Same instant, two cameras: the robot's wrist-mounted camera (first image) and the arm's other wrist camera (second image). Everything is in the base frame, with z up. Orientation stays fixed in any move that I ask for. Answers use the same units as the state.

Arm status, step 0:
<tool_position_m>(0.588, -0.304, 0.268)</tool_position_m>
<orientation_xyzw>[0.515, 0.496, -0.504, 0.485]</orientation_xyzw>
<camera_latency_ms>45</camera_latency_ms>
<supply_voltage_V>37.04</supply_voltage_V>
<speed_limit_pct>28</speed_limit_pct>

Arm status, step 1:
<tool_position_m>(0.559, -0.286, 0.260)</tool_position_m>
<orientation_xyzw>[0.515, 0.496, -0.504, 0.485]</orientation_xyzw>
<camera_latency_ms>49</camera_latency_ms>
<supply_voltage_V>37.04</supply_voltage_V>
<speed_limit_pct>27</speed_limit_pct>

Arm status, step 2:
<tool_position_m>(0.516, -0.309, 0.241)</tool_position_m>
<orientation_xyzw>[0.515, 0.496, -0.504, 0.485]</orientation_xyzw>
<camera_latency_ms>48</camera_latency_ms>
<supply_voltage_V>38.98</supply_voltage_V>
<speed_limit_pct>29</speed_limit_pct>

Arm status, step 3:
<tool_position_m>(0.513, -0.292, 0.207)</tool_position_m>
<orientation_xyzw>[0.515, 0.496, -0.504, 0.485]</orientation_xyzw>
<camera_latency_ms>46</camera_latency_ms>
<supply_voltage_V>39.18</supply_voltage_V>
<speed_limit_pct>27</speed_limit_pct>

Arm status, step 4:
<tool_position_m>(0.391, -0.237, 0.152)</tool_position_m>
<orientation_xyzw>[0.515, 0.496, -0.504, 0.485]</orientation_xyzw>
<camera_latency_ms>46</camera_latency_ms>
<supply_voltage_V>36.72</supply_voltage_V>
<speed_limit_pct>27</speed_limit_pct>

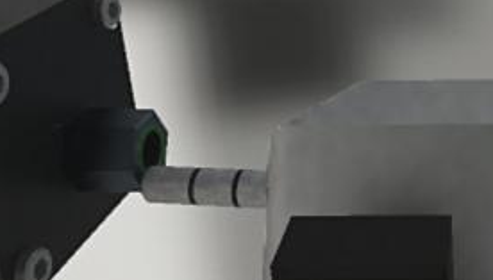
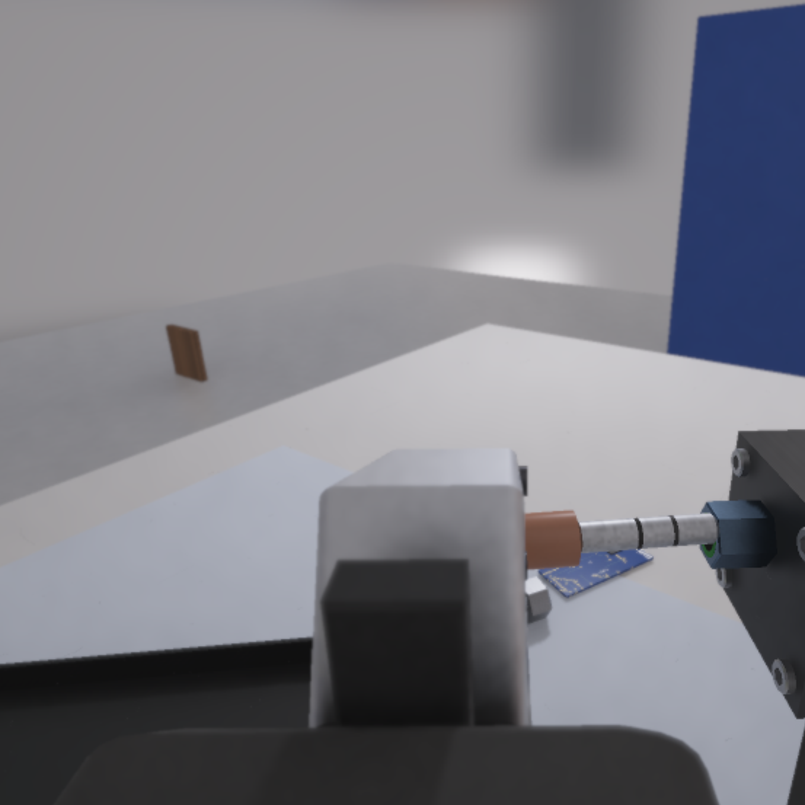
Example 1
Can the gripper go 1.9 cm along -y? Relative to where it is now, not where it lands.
(0.000, -0.019, 0.000)
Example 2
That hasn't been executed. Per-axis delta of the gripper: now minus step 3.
(-0.122, 0.055, -0.055)
